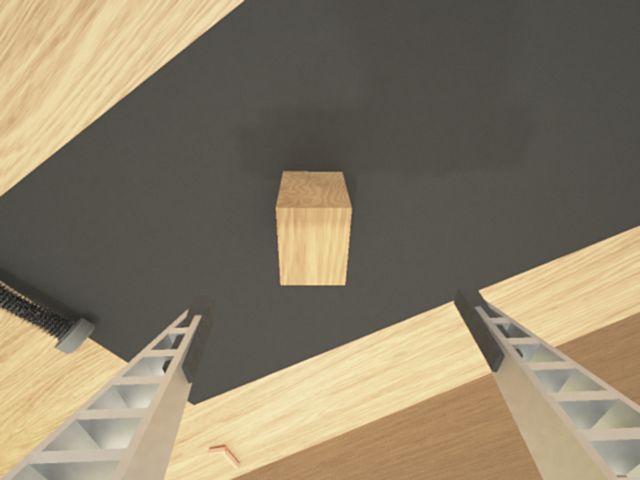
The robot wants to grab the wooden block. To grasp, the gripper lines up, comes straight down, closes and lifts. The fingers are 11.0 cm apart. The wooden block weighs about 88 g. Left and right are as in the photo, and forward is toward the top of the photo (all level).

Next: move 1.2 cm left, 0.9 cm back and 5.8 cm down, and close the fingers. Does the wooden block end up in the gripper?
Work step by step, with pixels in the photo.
Open fingertips: [223, 247] and [396, 243]
Their height above the table: 5.4 cm
Way in: clear.
The fingers overlap it by 0.5 cm from their tips.
Width at the pads: 4.2 cm
Once gripped, the pads press on it head-on.
Weight: about 88 g
Center of mass: [312, 225], 0.1 cm horizontally from the middle of where it's gripped
The pads can hold that.
Answer: Yes.
